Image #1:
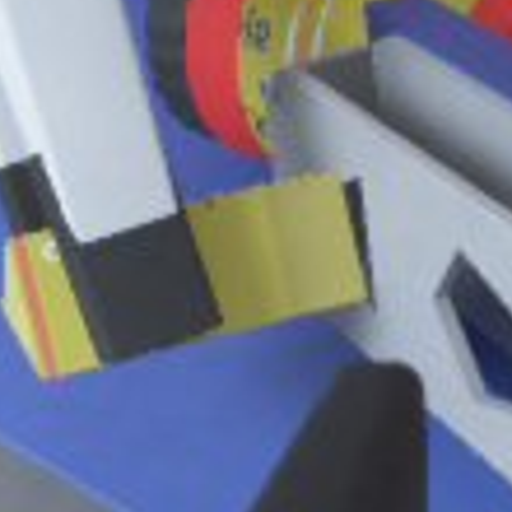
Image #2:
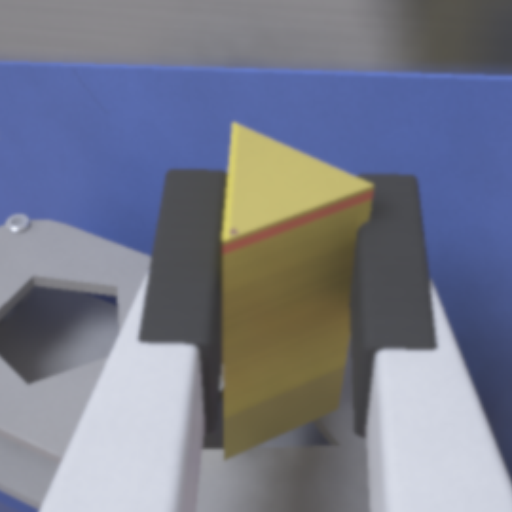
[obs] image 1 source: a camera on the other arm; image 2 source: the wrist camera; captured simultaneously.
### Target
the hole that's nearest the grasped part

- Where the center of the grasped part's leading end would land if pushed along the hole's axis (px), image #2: [264, 409]
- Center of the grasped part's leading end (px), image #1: [339, 234]
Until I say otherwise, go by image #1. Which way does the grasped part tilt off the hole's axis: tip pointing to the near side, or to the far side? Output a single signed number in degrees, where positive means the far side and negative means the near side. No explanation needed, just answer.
-1
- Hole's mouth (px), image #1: [347, 231]
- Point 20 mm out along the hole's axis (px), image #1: [240, 268]
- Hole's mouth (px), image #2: [257, 410]
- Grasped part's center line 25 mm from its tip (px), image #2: [269, 318]
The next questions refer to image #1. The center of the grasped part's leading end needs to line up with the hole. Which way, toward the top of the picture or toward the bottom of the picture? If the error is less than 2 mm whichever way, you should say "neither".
neither
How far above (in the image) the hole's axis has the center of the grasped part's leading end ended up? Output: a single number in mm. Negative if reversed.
-0.1
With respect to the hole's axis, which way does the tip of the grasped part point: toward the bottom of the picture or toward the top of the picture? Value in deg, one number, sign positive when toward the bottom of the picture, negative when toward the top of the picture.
6
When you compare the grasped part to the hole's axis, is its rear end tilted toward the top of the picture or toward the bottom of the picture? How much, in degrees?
6° up
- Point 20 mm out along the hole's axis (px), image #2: [257, 333]
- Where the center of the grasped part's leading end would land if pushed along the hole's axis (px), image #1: [344, 232]
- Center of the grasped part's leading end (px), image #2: [264, 405]
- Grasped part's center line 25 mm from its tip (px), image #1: [199, 267]
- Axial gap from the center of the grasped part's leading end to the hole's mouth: 1.0 mm
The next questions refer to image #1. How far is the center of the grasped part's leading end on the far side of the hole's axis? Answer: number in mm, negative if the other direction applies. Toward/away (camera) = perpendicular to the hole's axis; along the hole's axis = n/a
1.2
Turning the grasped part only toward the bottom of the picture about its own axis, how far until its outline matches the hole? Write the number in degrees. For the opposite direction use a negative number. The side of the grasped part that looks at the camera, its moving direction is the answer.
26
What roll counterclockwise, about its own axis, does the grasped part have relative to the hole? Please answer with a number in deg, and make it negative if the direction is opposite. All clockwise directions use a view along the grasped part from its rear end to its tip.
26
